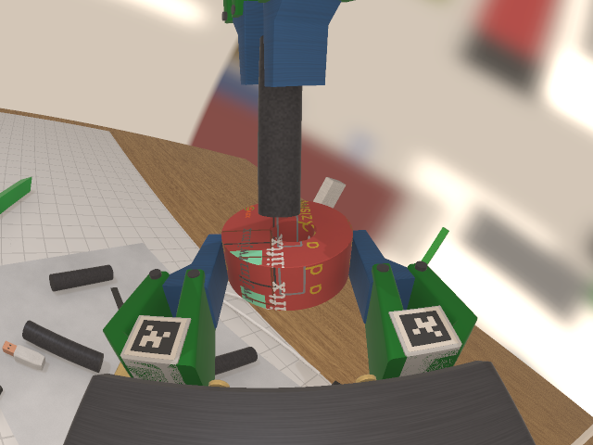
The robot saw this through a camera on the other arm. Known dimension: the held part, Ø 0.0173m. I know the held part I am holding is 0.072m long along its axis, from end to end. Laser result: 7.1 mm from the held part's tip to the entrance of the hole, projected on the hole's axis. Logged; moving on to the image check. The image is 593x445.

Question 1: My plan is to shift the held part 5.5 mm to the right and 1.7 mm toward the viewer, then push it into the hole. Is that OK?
Not yet. Swing the held part's back end 15 degrees toward the viewer, pivoting on its tip. Then make that move, and push it straight in.
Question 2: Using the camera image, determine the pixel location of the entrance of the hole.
(293, 229)
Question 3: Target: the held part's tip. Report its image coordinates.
(279, 212)
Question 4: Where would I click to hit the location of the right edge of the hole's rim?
(314, 228)
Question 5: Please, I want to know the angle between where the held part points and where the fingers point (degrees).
15 degrees
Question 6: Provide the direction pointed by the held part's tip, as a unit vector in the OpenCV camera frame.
[-0.01, 0.97, 0.24]
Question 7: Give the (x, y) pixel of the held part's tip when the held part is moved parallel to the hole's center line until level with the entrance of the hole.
(279, 227)
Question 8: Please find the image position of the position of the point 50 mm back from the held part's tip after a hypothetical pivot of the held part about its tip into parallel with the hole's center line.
(275, 87)
